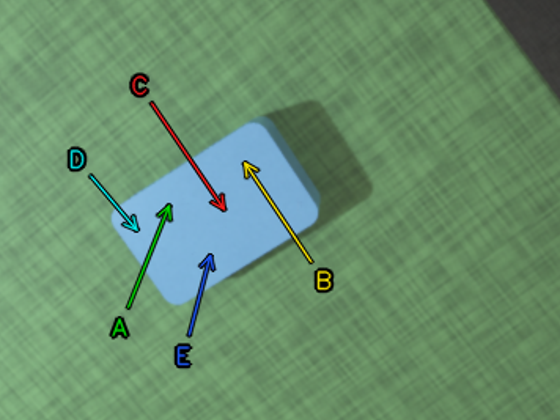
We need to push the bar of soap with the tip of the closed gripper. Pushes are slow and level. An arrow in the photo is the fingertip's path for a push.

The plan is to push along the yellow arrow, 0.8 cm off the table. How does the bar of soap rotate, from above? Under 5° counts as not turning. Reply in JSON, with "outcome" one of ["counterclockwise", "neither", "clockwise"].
{"outcome": "counterclockwise"}
